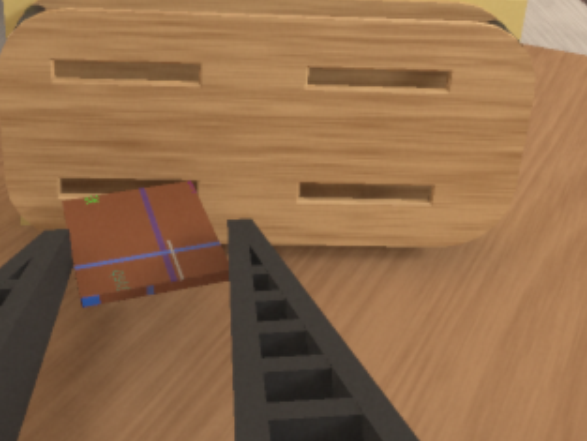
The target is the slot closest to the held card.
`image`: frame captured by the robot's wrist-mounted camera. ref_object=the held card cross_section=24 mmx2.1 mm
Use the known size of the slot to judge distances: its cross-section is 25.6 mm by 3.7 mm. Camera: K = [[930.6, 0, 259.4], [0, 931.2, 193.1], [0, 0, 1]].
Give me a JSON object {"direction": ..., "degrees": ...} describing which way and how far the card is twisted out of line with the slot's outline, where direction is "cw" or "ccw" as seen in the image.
{"direction": "ccw", "degrees": 5}

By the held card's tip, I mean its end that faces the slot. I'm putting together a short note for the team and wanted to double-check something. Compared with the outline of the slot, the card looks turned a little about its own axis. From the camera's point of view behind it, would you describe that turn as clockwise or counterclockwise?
Counterclockwise

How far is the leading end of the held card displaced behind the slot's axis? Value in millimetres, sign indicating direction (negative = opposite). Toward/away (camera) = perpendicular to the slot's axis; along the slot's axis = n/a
-0.2

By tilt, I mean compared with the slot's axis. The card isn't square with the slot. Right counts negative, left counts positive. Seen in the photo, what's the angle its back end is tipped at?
-12°

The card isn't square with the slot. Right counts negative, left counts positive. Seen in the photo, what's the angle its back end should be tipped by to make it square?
12°

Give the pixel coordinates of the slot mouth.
[128, 189]

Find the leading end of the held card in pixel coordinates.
[128, 195]

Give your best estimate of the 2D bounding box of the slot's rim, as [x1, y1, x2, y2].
[59, 179, 196, 199]

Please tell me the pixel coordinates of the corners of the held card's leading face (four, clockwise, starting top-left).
[61, 200], [191, 180], [191, 190], [63, 210]

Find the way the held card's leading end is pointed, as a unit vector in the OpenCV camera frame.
[-0.27, -0.46, 0.85]

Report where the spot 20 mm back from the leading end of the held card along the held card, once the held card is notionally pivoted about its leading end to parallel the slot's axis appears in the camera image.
[119, 251]

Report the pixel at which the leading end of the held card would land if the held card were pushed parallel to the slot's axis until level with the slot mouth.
[129, 188]

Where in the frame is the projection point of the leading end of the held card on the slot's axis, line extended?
[127, 196]
